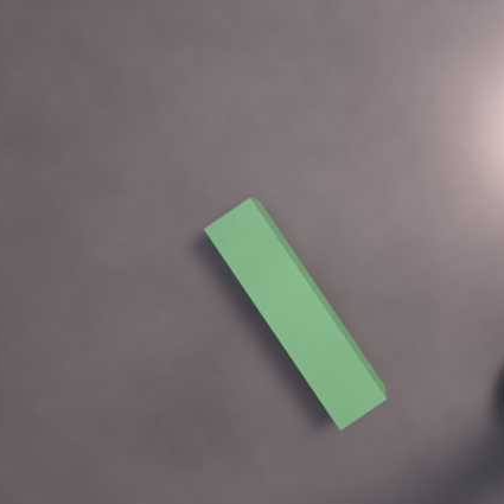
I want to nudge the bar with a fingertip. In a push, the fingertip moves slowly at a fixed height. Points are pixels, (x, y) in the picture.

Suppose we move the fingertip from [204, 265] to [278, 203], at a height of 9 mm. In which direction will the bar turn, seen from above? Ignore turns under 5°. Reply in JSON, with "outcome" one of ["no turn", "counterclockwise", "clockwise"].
{"outcome": "clockwise"}
